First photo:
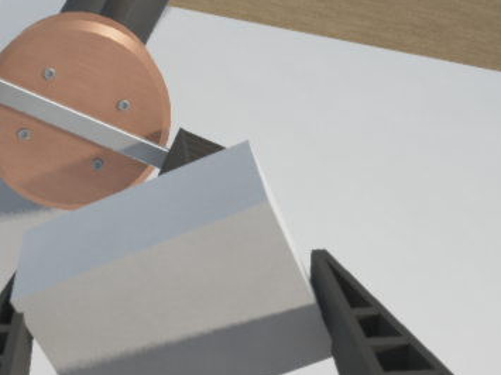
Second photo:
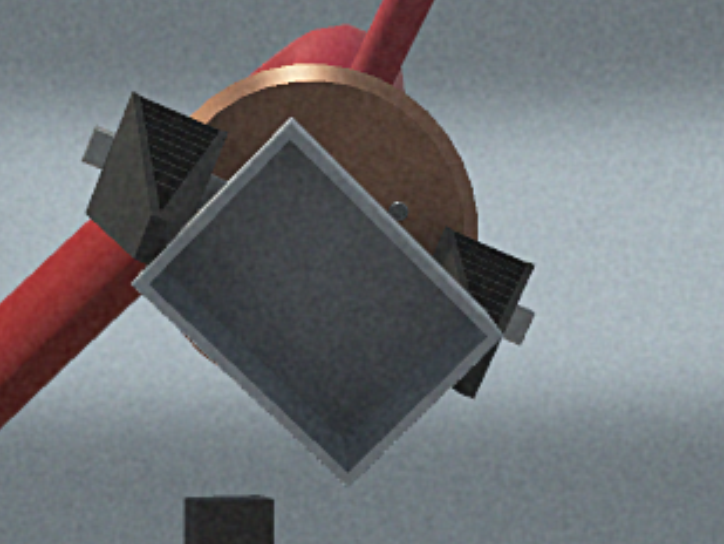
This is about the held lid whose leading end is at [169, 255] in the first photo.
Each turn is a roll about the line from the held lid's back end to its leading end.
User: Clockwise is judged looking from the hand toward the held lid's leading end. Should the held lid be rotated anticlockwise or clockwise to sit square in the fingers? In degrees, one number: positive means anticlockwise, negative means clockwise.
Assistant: -22

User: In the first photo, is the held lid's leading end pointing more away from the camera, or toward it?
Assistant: away

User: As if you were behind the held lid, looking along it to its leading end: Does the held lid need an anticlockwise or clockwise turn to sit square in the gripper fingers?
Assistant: clockwise

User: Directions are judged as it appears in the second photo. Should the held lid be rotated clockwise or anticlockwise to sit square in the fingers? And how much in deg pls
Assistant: 22 degrees anticlockwise
